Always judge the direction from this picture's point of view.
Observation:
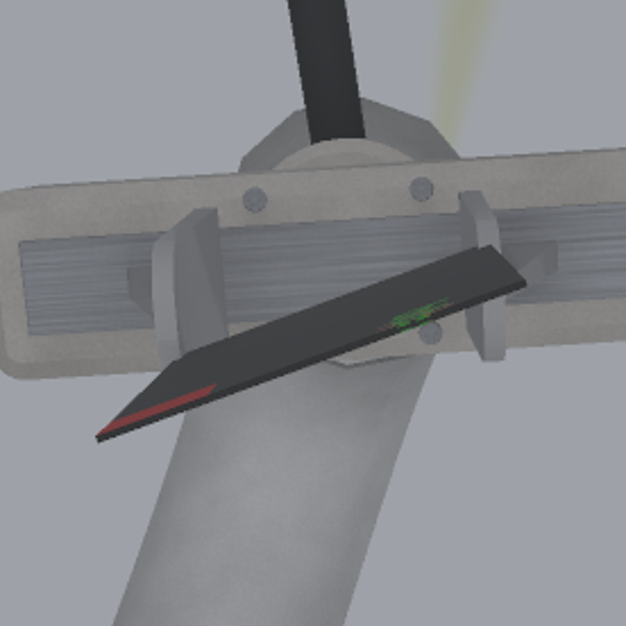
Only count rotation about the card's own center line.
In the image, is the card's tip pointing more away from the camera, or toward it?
toward

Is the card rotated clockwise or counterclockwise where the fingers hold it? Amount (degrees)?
16 degrees counterclockwise
